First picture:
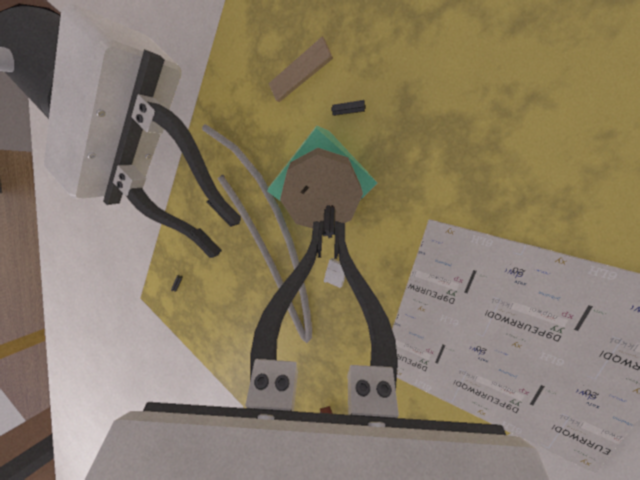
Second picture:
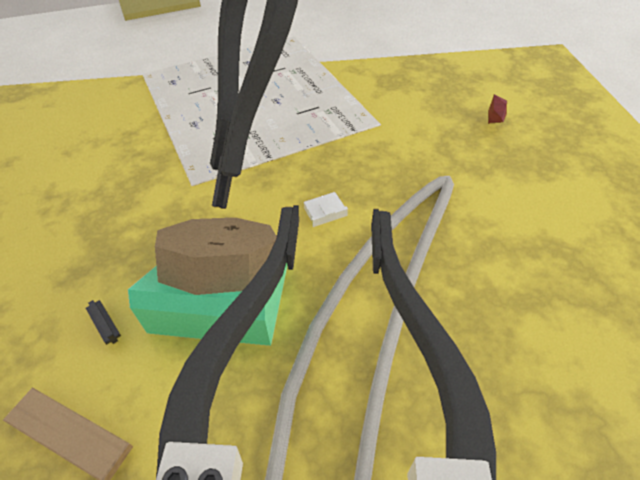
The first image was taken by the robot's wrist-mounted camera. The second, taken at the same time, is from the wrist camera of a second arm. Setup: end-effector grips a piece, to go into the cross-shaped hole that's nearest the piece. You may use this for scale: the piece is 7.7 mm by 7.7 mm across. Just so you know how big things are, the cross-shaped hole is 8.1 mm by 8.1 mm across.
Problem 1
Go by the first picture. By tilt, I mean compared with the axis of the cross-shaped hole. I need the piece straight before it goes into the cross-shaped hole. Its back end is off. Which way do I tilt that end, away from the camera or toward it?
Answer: Toward the camera.

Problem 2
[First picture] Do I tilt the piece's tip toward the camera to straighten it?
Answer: No.

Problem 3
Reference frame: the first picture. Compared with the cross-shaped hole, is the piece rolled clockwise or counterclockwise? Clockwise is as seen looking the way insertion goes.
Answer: clockwise

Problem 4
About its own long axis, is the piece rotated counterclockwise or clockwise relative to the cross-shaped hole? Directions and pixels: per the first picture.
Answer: clockwise

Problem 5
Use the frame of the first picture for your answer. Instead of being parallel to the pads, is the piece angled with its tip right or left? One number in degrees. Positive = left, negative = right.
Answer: 0

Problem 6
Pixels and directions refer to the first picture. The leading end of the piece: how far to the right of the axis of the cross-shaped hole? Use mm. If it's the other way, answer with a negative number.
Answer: -0.2

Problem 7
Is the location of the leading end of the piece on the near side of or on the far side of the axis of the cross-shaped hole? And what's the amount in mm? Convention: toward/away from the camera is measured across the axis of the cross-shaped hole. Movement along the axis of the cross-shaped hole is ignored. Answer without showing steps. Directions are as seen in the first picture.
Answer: near side, 6.6 mm

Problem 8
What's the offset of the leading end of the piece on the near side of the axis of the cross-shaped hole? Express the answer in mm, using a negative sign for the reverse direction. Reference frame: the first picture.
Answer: +6.6

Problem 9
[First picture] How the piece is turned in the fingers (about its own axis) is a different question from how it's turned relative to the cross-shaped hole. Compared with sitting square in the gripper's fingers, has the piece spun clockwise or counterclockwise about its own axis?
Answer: counterclockwise
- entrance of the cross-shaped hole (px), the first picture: (330, 209)
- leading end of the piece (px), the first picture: (329, 209)
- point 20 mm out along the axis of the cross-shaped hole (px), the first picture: (330, 222)
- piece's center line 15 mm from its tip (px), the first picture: (329, 223)
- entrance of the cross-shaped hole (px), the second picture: (231, 227)
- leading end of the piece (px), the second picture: (219, 207)
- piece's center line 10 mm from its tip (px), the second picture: (222, 187)
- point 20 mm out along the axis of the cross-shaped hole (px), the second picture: (230, 190)
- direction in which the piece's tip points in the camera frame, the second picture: [-0.23, 0.94, 0.23]
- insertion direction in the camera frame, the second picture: [-0.04, 0.94, 0.33]
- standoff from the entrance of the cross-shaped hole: 12.0 mm
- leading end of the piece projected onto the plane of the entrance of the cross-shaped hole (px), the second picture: (219, 229)
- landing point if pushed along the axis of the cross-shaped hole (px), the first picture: (329, 201)
